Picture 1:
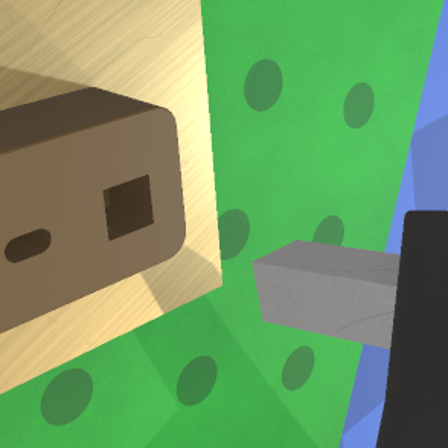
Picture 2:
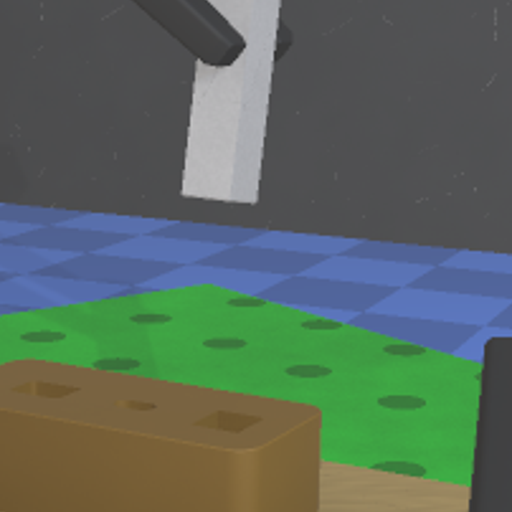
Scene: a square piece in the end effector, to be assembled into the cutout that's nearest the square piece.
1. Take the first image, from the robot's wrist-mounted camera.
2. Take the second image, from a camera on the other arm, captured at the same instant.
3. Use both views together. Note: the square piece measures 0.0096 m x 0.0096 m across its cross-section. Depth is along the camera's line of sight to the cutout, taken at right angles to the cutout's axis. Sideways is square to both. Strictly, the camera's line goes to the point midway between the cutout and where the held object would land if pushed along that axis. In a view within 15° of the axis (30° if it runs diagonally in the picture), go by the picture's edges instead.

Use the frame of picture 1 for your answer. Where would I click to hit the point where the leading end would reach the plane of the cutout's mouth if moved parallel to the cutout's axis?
[117, 213]
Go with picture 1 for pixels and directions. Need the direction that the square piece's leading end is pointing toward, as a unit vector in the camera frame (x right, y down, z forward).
[-0.78, -0.05, 0.63]
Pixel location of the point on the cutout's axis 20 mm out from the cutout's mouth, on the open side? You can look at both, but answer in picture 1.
[202, 236]
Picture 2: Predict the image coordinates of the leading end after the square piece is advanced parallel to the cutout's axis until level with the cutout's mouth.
[215, 419]
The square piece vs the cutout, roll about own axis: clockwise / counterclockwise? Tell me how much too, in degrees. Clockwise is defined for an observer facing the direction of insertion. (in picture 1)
0.0 degrees
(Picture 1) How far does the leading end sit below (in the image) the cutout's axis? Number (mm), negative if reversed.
2
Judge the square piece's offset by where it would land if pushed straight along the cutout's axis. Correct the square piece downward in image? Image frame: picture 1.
No
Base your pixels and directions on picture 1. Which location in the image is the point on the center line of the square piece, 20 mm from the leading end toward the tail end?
[376, 297]
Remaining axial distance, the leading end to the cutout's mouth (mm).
41 mm
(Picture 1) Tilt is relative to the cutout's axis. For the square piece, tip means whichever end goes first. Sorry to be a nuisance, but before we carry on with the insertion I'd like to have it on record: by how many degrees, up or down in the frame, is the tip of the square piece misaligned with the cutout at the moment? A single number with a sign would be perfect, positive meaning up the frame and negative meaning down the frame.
-8.4°
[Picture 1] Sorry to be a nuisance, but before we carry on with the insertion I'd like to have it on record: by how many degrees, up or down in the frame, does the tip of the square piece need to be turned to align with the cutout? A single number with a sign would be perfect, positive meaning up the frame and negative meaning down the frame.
+8.4°
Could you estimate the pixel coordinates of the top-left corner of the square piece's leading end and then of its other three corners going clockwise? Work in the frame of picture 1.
[250, 261], [295, 239], [305, 296], [261, 320]
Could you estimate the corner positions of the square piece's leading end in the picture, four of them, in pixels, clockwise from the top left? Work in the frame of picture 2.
[181, 195], [209, 198], [256, 203], [229, 201]
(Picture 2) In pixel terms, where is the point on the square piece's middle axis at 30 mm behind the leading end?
[238, 32]
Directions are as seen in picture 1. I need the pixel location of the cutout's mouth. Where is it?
[129, 207]
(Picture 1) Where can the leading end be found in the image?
[278, 279]
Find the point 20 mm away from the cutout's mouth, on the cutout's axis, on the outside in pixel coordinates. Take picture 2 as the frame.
[230, 314]
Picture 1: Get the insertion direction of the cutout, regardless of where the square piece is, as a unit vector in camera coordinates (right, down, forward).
[-0.79, -0.22, 0.58]
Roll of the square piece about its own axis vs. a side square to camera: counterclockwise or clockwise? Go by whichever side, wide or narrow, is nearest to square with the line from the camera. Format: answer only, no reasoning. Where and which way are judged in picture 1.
Counterclockwise
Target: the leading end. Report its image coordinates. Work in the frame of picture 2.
[219, 199]
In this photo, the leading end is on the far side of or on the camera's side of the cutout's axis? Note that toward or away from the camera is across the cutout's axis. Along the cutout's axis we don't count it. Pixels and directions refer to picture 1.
Camera's side
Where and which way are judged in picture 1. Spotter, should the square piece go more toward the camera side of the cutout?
No
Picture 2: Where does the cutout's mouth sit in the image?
[227, 421]
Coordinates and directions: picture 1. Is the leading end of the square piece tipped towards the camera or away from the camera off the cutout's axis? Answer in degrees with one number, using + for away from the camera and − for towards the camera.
5.8
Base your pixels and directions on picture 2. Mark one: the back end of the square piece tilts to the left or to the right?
right
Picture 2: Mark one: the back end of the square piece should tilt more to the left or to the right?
left
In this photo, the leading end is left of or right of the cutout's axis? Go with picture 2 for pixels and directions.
Left
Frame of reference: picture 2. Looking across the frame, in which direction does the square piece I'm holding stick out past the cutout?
To the left.
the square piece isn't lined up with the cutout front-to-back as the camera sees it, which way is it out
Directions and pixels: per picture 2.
back, away from the camera
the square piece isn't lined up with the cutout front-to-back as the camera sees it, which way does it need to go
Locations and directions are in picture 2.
forward, toward the camera
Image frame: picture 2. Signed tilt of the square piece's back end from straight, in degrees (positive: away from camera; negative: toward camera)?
+8.6°
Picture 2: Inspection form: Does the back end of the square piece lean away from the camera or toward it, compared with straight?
The back end leans 8.6° away from the camera.
